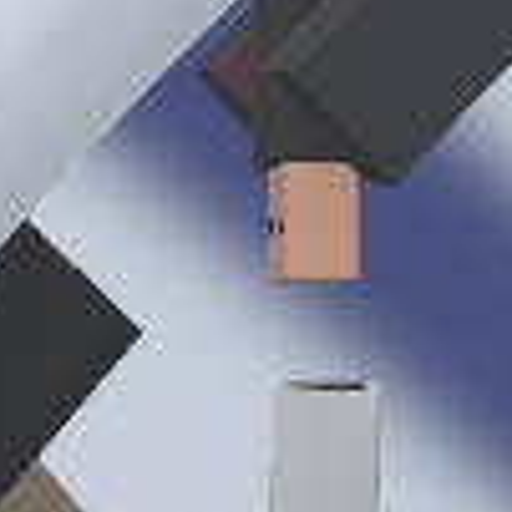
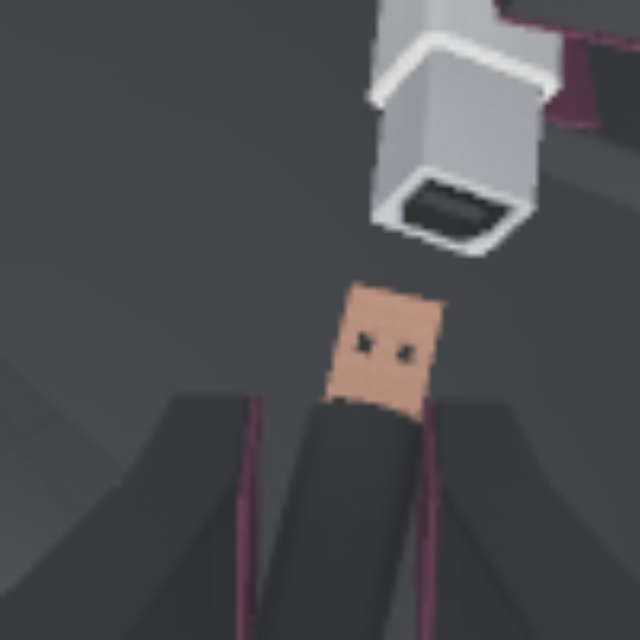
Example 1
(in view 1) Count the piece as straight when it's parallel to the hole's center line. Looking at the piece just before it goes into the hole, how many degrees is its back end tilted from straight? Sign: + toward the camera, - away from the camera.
-5°

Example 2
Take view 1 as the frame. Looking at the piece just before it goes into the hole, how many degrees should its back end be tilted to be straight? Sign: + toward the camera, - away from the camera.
+5°

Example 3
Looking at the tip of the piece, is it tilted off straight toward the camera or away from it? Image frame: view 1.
Toward

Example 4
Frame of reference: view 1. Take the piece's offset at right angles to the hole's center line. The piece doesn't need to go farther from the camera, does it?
No, it doesn't.

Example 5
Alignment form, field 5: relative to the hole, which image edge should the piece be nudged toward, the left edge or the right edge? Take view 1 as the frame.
Right edge

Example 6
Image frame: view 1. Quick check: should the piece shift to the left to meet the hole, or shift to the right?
It should shift to the right.
